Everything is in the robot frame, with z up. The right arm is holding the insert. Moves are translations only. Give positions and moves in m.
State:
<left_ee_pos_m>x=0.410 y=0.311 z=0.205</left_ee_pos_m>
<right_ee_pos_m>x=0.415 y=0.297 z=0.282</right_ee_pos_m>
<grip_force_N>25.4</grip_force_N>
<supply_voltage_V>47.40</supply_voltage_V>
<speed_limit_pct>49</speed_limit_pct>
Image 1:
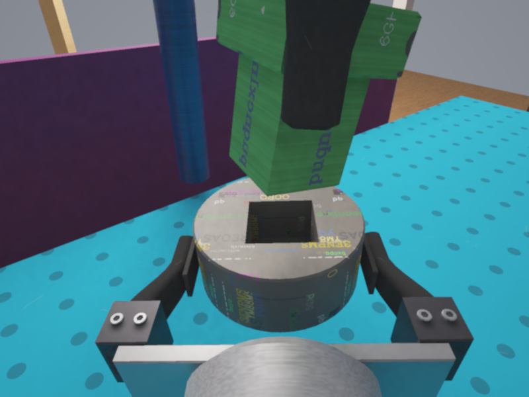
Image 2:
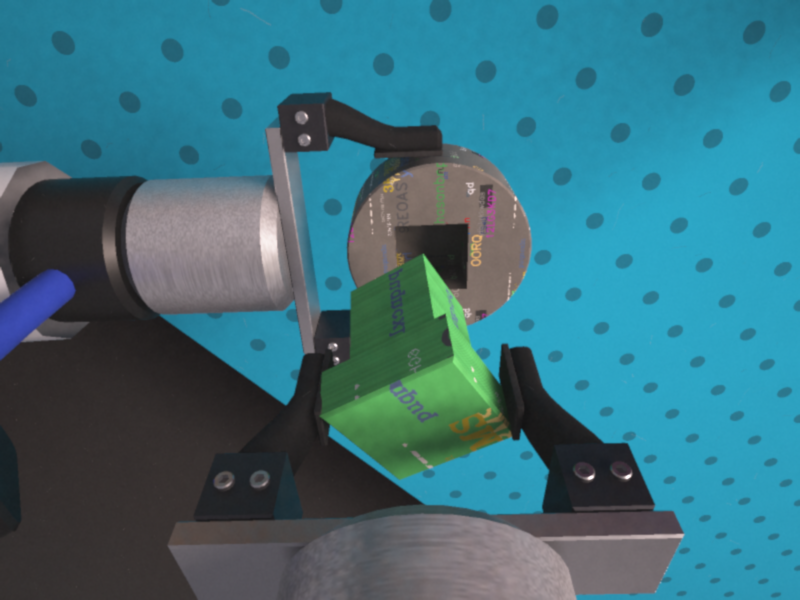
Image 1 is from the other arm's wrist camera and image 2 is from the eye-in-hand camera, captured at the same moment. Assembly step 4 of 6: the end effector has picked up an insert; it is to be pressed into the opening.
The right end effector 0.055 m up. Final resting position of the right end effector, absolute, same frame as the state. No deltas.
x=0.415 y=0.297 z=0.337
